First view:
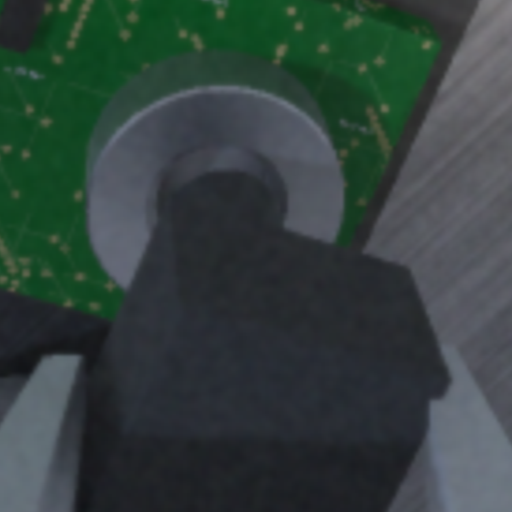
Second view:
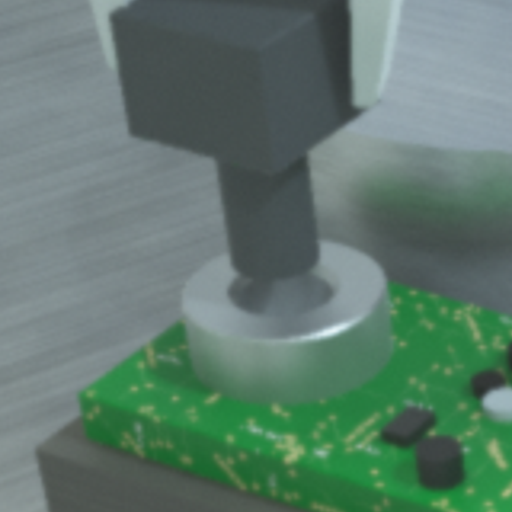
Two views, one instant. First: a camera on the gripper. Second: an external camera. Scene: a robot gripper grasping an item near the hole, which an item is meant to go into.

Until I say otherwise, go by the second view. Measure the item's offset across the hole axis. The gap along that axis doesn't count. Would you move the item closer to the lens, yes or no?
No
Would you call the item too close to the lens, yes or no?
Yes
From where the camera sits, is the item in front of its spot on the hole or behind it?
in front
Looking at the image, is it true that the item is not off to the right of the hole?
Yes
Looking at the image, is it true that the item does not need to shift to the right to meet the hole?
No
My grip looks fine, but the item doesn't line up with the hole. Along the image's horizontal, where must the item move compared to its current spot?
To the right of it.
